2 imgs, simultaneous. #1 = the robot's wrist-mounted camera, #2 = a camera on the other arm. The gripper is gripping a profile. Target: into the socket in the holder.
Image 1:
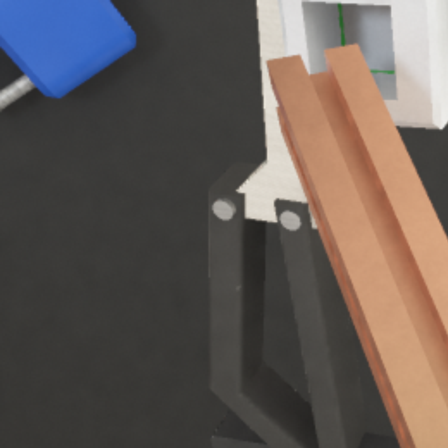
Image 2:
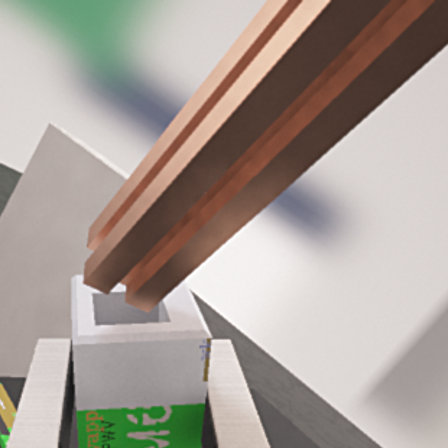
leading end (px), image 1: [318, 89]
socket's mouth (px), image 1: [350, 51]
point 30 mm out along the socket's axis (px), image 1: [286, 97]
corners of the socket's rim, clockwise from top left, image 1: [301, 0], [390, 5], [397, 100], [312, 95]
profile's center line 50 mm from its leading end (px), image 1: [412, 314]
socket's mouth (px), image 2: [129, 306]
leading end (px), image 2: [118, 270]
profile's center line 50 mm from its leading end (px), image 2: [315, 57]
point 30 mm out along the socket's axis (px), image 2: [129, 164]
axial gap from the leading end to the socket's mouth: 10 mm
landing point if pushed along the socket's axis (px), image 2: [118, 315]
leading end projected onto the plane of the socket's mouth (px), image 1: [338, 74]
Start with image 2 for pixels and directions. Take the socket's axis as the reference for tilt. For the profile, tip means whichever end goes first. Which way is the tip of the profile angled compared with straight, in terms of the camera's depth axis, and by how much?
Away from the camera, 25.9°
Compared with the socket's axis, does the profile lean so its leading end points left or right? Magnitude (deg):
left, 32.5°
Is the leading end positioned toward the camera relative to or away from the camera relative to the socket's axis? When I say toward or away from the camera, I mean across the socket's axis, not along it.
toward
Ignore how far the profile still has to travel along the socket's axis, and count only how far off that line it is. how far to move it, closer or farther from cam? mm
farther, 4 mm
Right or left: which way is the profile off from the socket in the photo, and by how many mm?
Left, 2 mm
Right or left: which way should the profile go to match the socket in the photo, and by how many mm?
Right, 2 mm
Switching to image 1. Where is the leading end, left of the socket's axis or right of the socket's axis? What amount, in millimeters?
left, 3 mm
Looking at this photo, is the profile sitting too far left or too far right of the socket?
It's sitting too far left.
